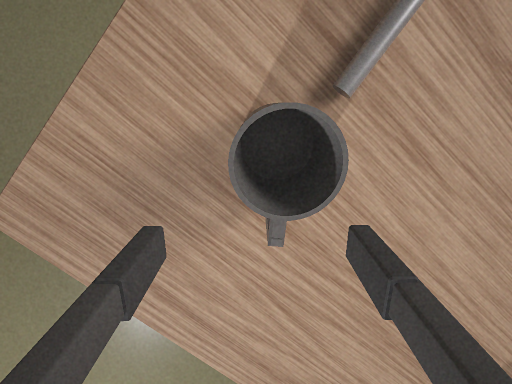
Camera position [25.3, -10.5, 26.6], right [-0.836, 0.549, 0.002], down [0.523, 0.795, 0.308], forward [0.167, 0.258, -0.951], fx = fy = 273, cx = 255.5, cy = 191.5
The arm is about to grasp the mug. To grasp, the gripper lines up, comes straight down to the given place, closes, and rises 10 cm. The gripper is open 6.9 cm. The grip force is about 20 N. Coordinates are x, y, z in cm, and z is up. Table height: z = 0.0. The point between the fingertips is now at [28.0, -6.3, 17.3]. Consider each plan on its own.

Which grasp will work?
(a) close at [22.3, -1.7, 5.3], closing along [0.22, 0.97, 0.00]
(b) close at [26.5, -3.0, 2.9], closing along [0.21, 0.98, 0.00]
(b)

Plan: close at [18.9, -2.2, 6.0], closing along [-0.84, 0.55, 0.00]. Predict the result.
A finger hits the mug on the way in.

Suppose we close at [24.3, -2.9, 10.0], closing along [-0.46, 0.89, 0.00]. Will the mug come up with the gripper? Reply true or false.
false

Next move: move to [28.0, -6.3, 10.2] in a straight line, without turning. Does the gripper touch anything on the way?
No.
